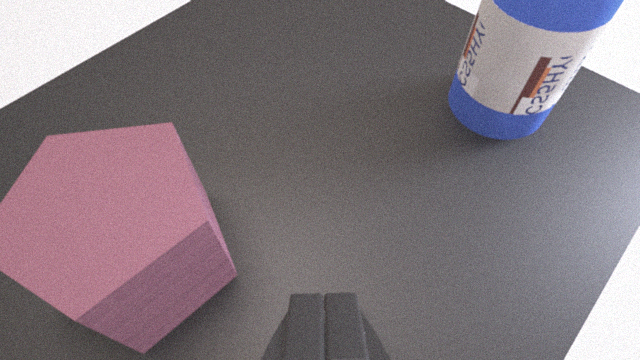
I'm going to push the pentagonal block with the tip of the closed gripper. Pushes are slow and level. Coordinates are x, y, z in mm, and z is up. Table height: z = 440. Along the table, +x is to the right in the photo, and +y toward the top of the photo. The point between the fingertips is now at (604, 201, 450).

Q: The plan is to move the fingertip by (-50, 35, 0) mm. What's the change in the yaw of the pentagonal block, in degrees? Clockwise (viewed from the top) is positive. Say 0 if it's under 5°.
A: -36
